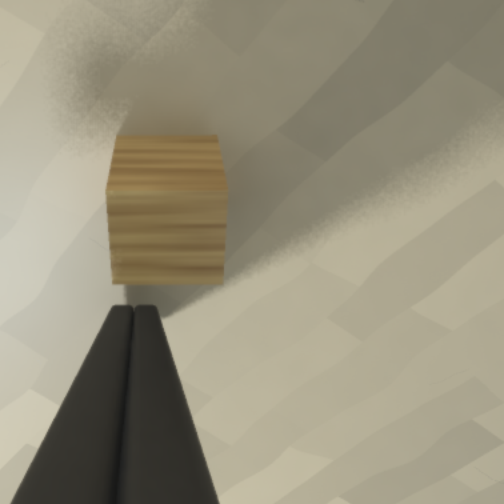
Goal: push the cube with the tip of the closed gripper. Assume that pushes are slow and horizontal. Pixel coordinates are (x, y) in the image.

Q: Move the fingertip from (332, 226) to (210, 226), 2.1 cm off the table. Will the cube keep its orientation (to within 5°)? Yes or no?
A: Yes
